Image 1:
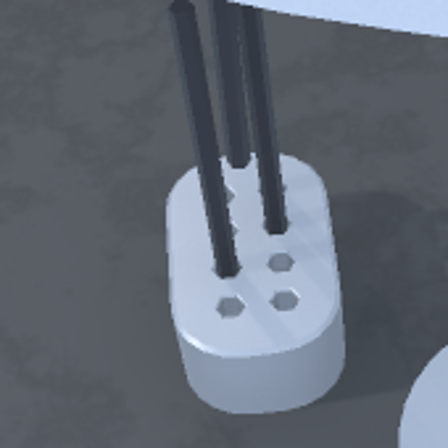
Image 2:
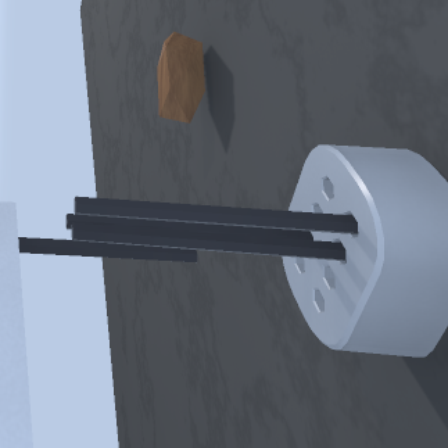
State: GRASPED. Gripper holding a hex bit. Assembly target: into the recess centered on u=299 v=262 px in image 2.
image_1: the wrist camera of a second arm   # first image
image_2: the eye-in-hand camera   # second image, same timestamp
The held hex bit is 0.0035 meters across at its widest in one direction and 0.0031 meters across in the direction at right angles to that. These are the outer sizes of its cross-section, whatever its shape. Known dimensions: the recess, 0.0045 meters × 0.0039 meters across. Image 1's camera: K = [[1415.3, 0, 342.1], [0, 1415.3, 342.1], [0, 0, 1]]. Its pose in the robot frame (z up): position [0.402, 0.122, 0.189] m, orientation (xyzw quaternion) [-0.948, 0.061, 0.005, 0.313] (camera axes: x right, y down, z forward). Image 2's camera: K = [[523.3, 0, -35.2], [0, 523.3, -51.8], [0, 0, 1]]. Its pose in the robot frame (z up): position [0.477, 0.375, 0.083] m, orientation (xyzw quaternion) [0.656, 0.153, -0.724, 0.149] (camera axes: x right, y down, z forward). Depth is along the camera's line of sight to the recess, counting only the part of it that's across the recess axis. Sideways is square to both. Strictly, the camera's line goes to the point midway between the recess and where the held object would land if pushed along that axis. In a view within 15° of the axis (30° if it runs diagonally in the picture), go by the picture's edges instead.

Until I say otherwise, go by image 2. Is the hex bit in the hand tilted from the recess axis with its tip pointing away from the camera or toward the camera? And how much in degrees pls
1° away

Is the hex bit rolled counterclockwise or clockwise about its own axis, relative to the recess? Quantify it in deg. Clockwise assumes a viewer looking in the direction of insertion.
Unclear from this view: probably between 29° clockwise and 2° counterclockwise. I'd look again from closer, or from another side.

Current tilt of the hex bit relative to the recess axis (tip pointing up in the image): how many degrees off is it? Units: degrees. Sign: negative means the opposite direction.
1

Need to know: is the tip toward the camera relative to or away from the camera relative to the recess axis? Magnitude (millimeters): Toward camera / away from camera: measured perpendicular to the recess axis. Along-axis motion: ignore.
8 mm toward

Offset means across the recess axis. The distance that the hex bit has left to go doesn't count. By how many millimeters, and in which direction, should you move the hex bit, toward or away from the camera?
8 mm away from the camera
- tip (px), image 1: [239, 161]
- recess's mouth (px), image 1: [230, 306]
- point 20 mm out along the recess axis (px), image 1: [215, 220]
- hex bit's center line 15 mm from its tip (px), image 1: [230, 84]
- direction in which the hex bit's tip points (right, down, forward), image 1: [0.02, 0.60, 0.80]
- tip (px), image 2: [195, 254]
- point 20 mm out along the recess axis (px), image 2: [208, 255]
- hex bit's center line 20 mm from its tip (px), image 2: [103, 249]
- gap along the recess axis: 25 mm
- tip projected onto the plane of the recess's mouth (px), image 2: [316, 263]
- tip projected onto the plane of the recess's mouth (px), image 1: [256, 272]

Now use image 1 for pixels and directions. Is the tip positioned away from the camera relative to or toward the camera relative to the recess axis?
away

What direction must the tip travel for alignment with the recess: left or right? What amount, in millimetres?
5 mm left

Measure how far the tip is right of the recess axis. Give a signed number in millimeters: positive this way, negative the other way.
5
